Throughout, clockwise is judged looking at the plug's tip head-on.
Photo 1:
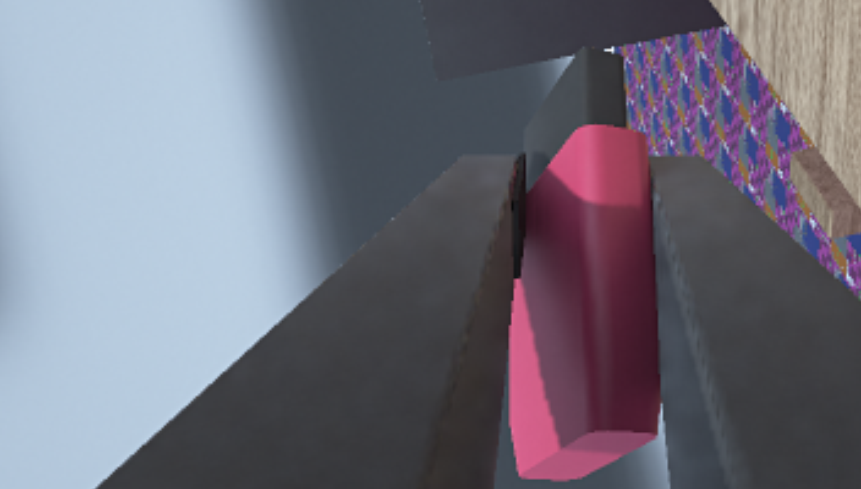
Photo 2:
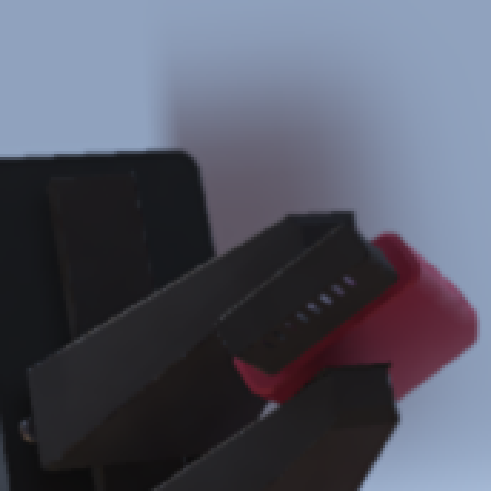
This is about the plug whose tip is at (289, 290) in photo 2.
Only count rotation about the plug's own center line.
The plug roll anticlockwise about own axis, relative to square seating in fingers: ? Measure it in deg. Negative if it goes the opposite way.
+22
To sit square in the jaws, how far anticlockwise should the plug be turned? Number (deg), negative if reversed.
-22
